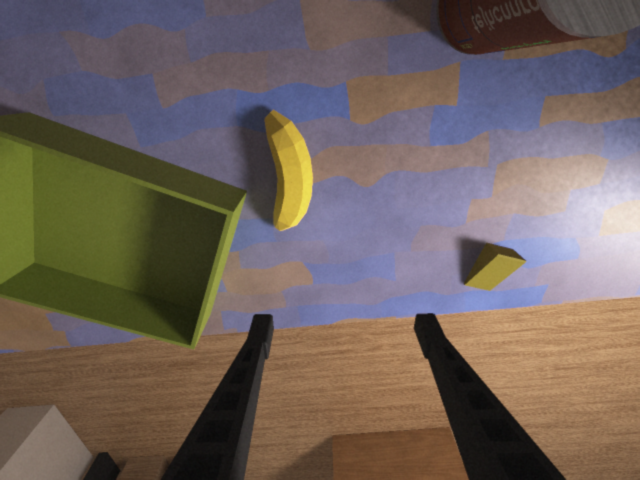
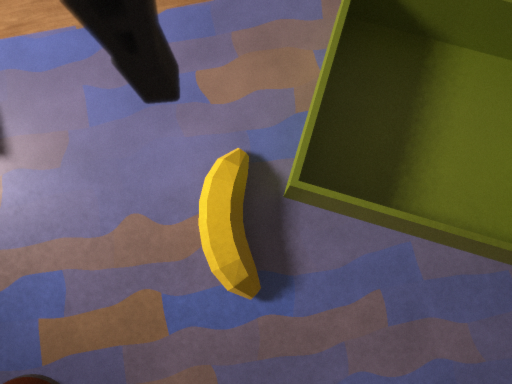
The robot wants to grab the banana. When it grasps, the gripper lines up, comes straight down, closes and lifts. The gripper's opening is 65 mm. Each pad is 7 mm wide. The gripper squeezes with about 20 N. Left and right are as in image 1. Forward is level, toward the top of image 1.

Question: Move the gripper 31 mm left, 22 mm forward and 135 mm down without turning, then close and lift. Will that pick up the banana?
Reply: No.

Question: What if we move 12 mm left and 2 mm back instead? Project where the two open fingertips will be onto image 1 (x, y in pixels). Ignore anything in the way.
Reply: (248, 324) and (388, 323)

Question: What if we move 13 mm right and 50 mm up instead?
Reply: (294, 426) and (496, 426)

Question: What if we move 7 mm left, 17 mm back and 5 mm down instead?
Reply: (262, 341) and (392, 340)

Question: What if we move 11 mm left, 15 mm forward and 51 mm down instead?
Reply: (264, 243) and (376, 242)

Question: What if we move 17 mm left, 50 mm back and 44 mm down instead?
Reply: (261, 335) and (360, 334)

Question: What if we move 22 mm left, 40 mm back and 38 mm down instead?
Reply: (250, 330) and (354, 329)

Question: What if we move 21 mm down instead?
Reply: (278, 294) and (403, 294)

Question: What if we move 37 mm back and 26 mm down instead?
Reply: (283, 341) and (394, 340)
